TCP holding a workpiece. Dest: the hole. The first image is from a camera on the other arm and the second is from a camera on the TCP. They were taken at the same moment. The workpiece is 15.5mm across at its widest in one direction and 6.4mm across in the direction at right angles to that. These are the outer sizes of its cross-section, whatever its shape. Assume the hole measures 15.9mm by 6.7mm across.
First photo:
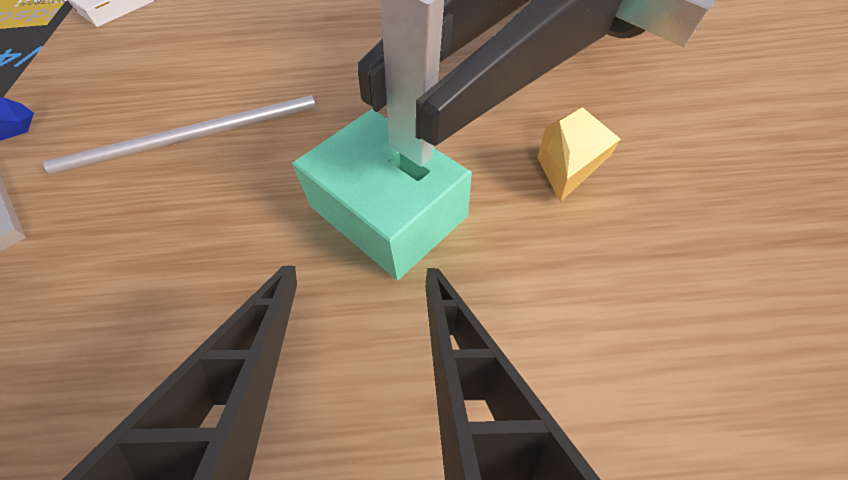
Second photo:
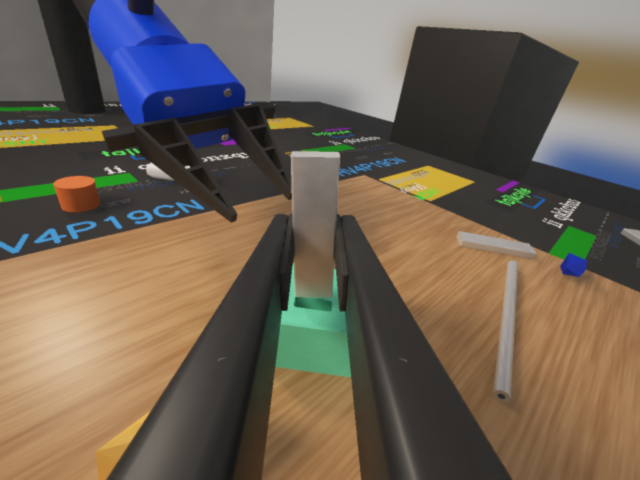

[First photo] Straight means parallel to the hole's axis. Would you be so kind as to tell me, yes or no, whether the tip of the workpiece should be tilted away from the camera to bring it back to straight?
No
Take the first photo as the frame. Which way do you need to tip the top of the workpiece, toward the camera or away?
away
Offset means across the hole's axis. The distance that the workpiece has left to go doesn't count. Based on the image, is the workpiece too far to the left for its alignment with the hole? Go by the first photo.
No
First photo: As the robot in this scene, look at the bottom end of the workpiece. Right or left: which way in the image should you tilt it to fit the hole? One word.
right
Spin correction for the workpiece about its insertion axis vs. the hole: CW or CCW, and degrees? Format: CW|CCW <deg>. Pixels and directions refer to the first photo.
CW 4
